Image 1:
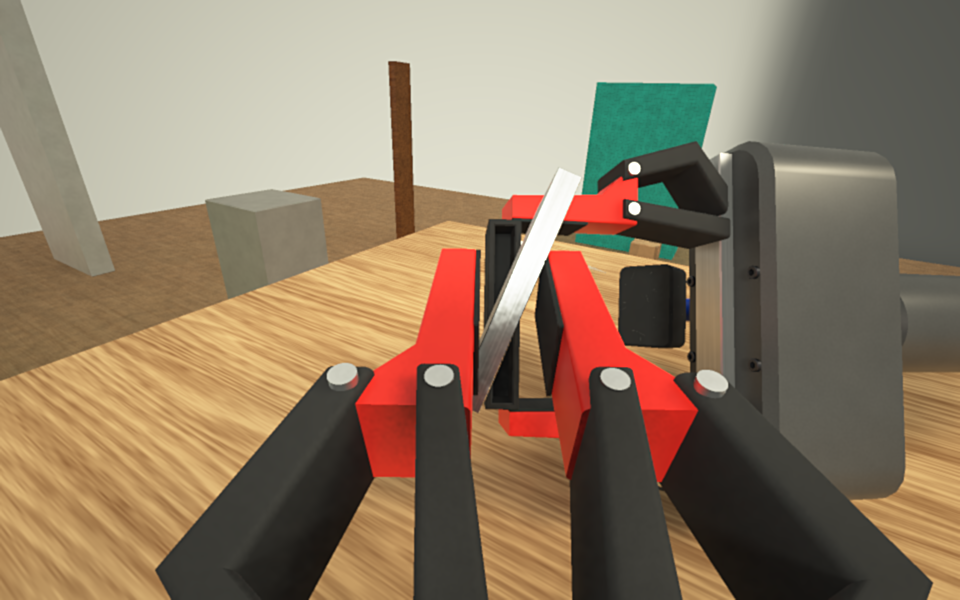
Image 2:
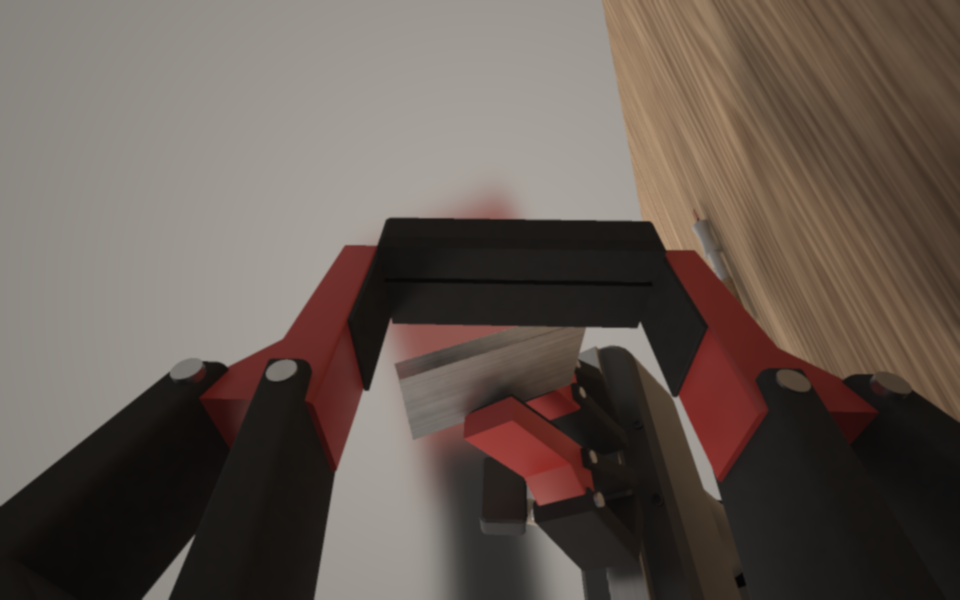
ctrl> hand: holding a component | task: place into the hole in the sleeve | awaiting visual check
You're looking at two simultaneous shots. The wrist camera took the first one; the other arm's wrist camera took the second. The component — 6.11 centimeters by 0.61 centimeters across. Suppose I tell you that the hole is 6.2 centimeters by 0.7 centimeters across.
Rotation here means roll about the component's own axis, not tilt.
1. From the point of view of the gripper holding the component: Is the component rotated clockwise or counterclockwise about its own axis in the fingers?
clockwise

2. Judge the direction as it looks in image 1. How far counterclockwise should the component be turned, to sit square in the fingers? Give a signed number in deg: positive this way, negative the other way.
+23
